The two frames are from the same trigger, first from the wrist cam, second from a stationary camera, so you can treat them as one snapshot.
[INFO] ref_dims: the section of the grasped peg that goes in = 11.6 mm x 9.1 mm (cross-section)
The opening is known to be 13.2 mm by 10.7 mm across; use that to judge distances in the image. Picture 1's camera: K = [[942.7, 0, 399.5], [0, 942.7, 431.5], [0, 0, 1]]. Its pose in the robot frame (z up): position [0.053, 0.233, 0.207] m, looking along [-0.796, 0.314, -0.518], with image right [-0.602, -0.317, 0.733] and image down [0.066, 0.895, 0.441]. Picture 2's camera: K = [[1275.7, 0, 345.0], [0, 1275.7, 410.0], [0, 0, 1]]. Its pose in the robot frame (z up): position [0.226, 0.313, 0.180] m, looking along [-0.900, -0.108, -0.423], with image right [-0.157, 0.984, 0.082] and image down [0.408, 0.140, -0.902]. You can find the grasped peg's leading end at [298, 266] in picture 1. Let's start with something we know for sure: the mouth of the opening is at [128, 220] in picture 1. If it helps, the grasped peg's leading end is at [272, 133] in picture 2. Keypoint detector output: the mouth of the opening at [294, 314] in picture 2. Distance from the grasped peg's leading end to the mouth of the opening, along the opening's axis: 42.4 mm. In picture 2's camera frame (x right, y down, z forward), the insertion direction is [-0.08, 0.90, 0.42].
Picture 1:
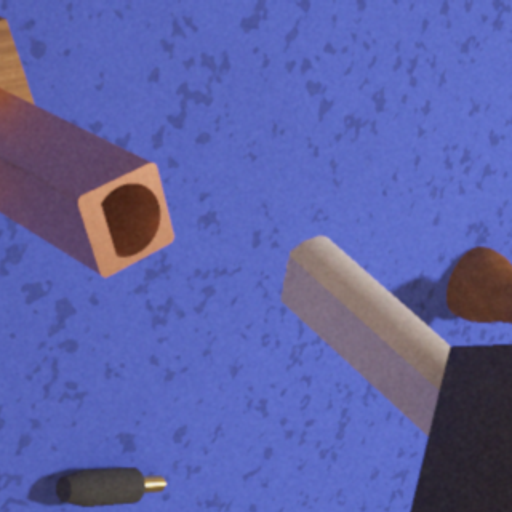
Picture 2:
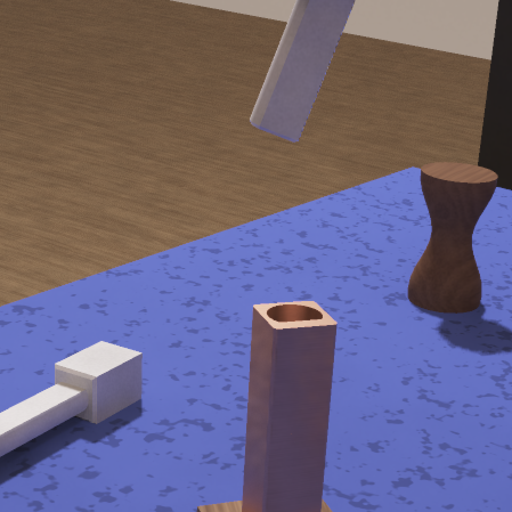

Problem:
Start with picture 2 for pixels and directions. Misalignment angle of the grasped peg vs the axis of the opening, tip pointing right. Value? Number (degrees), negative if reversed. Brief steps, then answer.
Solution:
Tip at [272, 133]
20 mm back along its center line: [307, 45]
If it were straight, that would be at [278, 39]
The difference has a component of 29.7 px right
At about 4.69 px/mm, that's 29.7 / 4.69 = 6.3 mm
Its back end leans asin(6.3 / 20) = 18° that way, so its tip points left
=> -18
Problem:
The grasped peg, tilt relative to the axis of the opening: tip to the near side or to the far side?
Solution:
near side
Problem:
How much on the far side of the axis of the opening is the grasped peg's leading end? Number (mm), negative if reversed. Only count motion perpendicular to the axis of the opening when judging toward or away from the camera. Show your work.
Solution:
Picture 2: tip at [272, 133], opening at [294, 314]
Picture 1: tip at [298, 266], opening at [128, 220]
Let g be the gap along the axis, d the offset away from picture 2's camera, and s the offset to the right in picture 2
s ≈ -7.6 mm
In picture 2 it looks 39.2 mm out along the axis: 0.93 g + 0.36 d = 39.2
In picture 1 it looks -6.2 mm across the axis (down is positive): -0.47 d + 0.88 s = -6.2
Solving: g = 42.6 mm, d = -1.0 mm
=> -1.0
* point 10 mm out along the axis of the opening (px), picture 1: [163, 240]
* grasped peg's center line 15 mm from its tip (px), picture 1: [371, 331]
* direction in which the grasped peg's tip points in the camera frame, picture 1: [-0.71, -0.66, 0.25]
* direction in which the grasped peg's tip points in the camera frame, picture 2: [-0.39, 0.88, 0.26]
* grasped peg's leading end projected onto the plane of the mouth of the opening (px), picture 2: [262, 313]
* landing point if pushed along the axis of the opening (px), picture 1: [126, 177]
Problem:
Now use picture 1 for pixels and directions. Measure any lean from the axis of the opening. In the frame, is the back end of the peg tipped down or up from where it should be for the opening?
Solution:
down
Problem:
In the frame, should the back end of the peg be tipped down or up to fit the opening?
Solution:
up
